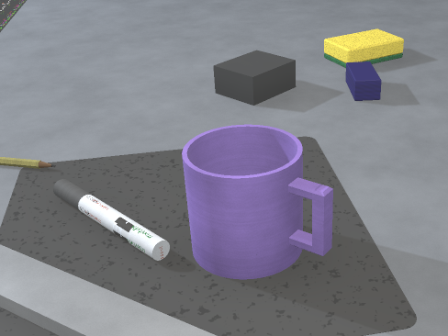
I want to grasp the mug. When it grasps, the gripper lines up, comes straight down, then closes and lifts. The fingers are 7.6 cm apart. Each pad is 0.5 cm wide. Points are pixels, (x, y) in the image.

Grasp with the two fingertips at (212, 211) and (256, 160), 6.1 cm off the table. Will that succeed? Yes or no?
Yes
